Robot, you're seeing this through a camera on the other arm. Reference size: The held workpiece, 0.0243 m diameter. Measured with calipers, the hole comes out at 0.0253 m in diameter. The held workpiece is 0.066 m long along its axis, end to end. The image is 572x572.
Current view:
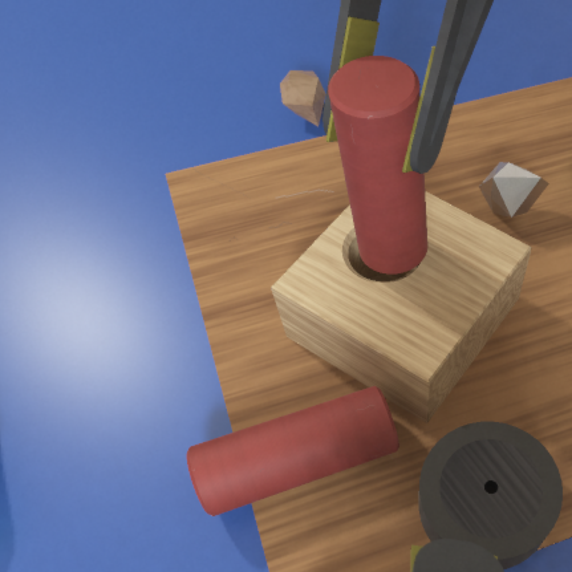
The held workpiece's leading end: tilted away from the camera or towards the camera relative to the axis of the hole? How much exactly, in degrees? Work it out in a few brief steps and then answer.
Leading end at (393, 248)
50 mm back along its center line: (379, 133)
If it were straight, that would be at (389, 135)
The difference has a component of 2.9 px away from the camera
At about 2.54 px/mm, that's 2.9 / 2.54 = 1.1 mm
Its upper end leans asin(1.1 / 50) = 1° that way, so its leading end points towards the camera
Final answer: Towards, 1 deg

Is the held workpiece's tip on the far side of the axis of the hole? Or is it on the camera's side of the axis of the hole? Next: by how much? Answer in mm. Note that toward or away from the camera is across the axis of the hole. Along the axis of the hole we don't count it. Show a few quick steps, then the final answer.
Leading end at (393, 248), hole at (383, 249)
Gap along the axis ≈ 3.6 mm
Pushed straight in, it lands at (393, 254)
Its miss has a component of 5.8 px towards the camera
Scale that way ≈ 2.24 px/mm
Offset = 5.8 / 2.24 = 2.6 mm
Final answer: Camera's side, 2.6 mm

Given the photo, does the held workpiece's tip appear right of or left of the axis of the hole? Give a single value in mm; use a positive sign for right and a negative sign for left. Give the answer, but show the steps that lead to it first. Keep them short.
Leading end at (393, 248), hole at (383, 249)
Gap along the axis ≈ 3.6 mm
Pushed straight in, it lands at (393, 254)
Its miss has a component of 10.5 px right
Scale that way ≈ 2.8 px/mm
Offset = 10.5 / 2.8 = 3.8 mm
Final answer: 3.8
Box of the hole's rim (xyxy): [347, 222, 418, 278]
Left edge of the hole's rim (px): (347, 250)
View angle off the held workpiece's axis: 40 deg
